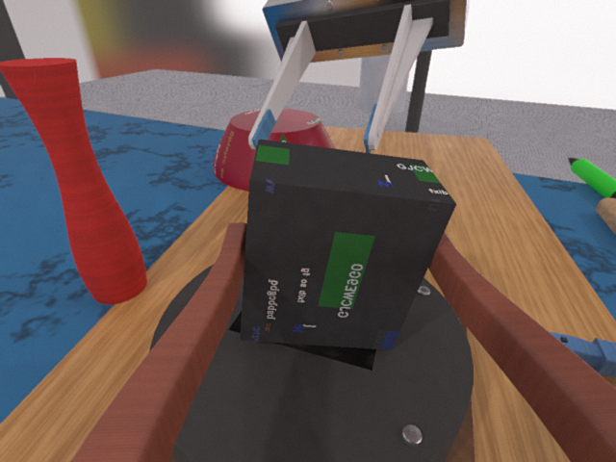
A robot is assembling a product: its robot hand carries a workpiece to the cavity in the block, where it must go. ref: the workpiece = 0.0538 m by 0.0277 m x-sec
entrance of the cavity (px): (308, 320)
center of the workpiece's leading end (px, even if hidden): (315, 315)
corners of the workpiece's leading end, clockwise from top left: (249, 285), (375, 296), (389, 349), (241, 340)
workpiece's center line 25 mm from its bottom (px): (326, 266)
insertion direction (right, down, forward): [-0.01, 0.84, 0.54]
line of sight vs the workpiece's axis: 42.8 degrees
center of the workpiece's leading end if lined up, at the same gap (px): (308, 312)
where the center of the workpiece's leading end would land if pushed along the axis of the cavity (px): (315, 323)
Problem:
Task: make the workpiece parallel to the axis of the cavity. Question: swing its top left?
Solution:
yes
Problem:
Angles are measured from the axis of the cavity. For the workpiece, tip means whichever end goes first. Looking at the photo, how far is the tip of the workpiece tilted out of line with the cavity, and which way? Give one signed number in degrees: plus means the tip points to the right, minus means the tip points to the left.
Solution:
-7.9°
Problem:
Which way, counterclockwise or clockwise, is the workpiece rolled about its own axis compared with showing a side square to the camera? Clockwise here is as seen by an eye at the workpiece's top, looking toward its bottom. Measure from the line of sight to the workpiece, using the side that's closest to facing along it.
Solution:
counterclockwise
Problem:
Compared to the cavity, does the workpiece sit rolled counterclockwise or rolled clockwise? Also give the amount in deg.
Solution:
20.7 degrees counterclockwise
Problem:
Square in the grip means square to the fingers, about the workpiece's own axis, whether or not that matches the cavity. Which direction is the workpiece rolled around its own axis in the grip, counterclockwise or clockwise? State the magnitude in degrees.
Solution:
0.2 degrees clockwise
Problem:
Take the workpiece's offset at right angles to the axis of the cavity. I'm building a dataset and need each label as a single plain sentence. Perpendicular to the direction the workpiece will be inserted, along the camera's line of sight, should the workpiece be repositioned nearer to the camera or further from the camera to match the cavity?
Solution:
It should be repositioned further from the camera.
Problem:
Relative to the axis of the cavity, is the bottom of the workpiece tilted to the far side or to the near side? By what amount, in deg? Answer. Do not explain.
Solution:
1.8 degrees to the far side
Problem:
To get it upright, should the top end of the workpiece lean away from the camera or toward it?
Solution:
away
